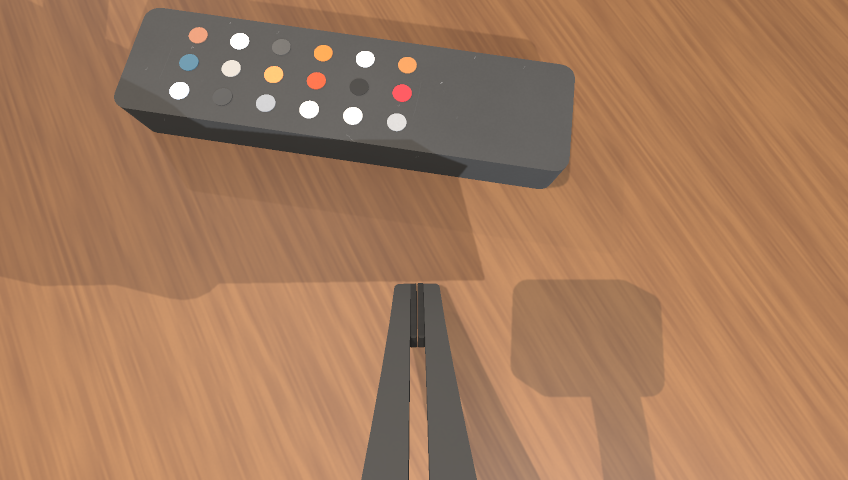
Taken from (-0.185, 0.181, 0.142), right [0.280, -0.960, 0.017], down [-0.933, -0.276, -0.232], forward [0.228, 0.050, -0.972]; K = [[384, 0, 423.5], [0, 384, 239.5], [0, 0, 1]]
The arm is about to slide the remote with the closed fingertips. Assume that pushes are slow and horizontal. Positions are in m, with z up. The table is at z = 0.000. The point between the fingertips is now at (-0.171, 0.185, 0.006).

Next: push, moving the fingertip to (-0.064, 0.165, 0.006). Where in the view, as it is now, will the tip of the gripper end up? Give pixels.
(535, 54)

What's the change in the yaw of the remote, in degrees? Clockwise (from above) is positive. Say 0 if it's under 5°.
-31
